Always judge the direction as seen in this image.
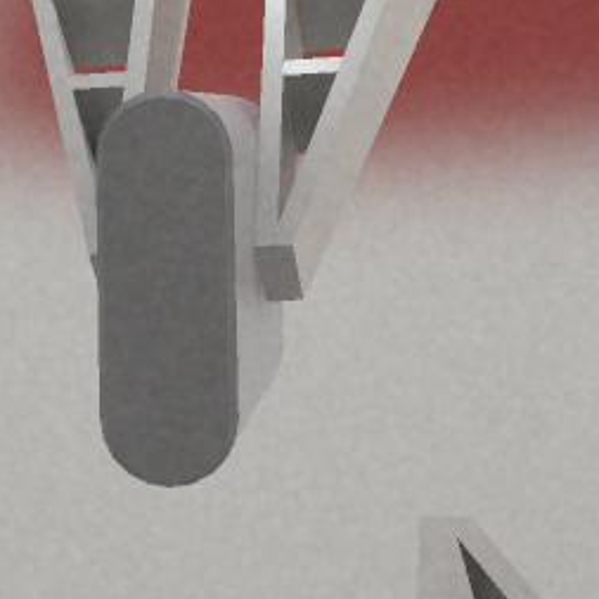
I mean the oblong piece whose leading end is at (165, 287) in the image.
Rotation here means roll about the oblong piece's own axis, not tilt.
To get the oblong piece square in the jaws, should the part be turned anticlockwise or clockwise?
Anticlockwise
